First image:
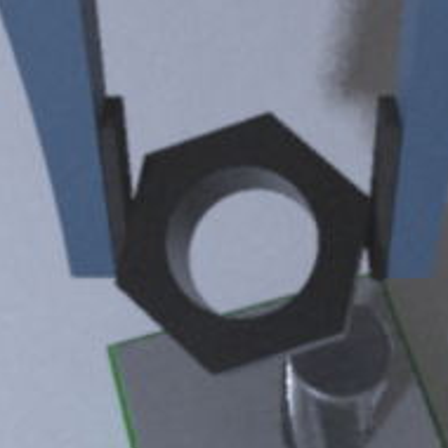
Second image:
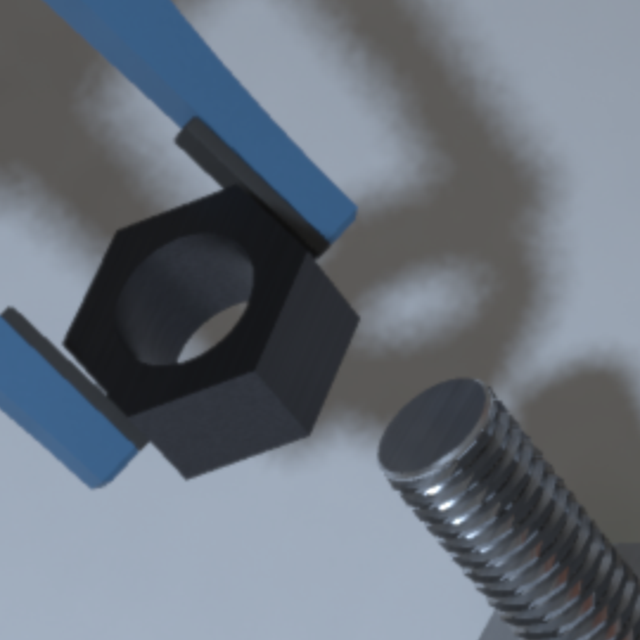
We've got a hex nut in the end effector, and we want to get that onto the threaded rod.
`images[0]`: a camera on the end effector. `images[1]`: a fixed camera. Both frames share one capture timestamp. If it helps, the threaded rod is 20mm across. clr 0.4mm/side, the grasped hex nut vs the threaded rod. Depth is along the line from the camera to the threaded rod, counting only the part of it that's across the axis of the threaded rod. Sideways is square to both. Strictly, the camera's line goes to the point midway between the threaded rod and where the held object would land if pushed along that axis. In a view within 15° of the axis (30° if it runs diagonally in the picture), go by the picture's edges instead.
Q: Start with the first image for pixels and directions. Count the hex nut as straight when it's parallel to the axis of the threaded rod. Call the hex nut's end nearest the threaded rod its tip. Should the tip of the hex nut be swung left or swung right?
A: It should be swung left.
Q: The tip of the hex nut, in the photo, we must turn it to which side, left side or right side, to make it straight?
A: left
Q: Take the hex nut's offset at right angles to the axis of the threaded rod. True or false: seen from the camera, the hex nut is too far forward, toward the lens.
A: False
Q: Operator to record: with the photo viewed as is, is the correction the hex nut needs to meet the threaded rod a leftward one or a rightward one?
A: Rightward
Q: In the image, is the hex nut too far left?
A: Yes
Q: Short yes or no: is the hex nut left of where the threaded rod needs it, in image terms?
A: Yes
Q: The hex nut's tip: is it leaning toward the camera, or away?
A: away
